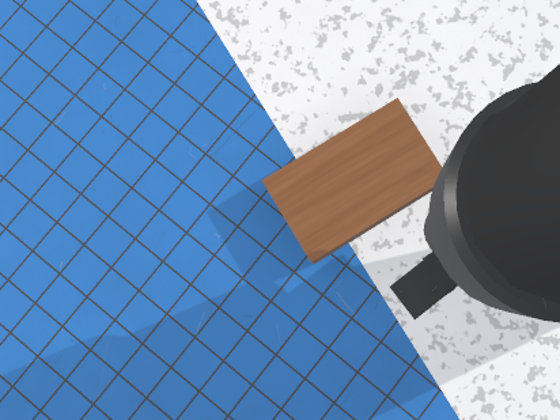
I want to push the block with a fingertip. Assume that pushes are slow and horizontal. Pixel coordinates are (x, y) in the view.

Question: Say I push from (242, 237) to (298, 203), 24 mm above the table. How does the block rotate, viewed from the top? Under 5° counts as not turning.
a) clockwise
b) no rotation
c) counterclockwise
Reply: b
